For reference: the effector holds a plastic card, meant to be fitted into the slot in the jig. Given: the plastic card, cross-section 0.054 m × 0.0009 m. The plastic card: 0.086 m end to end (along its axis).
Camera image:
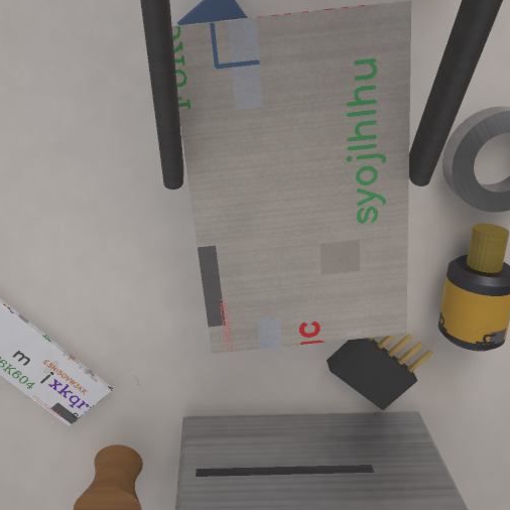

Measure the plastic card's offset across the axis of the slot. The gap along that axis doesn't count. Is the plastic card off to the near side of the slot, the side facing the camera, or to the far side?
near
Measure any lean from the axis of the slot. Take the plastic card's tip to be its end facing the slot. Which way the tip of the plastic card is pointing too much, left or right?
It points too much to the right.
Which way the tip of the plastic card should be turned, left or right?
It should be turned to the left.
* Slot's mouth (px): (284, 470)
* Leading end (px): (308, 343)
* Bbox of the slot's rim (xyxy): [195, 464, 374, 476]
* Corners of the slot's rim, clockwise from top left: (195, 468), (371, 464), (374, 472), (195, 476)
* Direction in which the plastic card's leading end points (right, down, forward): [0.10, 0.93, 0.35]
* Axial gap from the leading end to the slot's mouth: 50 mm
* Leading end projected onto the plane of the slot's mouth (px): (301, 480)
